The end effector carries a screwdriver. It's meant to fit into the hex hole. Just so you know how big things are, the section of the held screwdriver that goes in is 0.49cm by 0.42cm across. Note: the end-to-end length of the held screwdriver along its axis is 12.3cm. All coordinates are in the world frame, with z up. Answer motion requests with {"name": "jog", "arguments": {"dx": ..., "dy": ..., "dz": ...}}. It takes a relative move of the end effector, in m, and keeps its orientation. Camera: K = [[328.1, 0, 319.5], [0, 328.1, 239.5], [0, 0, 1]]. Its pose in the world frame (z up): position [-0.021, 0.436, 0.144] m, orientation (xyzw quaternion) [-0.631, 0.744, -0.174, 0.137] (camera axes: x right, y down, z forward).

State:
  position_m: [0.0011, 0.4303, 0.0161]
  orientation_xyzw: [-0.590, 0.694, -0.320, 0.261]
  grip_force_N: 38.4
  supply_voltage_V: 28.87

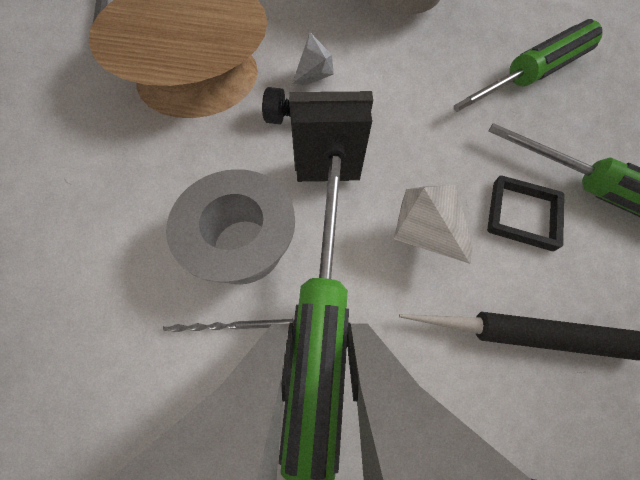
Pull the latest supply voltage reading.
28.87 V
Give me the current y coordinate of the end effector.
0.4303 m
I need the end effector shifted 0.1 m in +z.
{"name": "jog", "arguments": {"dx": 0.0000, "dy": 0.0000, "dz": 0.1000}}
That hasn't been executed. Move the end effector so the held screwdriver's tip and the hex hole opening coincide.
{"name": "jog", "arguments": {"dx": 0.0006, "dy": 0.0005, "dz": 0.0000}}
